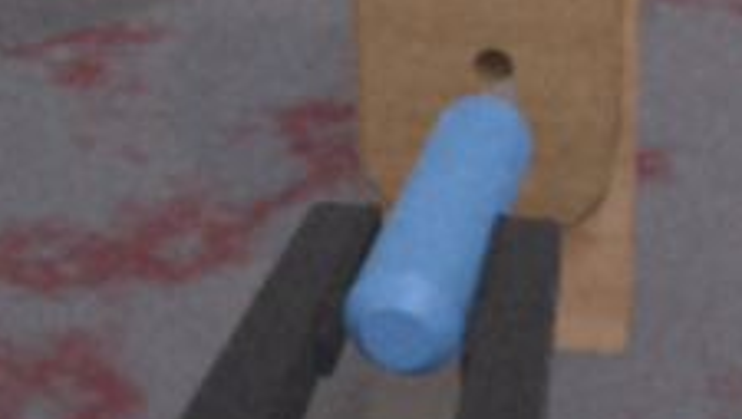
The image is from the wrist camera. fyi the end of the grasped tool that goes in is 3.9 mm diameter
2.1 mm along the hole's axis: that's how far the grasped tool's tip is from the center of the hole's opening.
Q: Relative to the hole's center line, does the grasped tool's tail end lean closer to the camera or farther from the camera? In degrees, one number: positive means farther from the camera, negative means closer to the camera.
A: -1

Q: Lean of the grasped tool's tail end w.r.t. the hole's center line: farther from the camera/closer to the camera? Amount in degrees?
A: 1° closer

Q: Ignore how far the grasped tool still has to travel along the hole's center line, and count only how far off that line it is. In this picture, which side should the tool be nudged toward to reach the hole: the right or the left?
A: It should be nudged toward the left.

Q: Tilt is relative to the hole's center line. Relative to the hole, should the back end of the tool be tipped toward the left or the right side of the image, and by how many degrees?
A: Toward the right side, 3 degrees

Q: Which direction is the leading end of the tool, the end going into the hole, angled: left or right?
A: right

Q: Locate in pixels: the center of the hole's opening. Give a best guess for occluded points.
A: (493, 67)

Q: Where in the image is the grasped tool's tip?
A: (509, 79)

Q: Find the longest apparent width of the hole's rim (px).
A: 42

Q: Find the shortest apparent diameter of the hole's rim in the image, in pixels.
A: 37

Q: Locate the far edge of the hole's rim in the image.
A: (487, 84)

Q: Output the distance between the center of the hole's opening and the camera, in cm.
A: 16.9 cm

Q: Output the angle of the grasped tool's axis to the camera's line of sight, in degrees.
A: 26

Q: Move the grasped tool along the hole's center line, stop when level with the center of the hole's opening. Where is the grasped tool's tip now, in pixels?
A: (511, 71)

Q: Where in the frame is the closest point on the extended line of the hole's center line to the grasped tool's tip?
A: (490, 75)

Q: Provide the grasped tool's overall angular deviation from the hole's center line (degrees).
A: 3
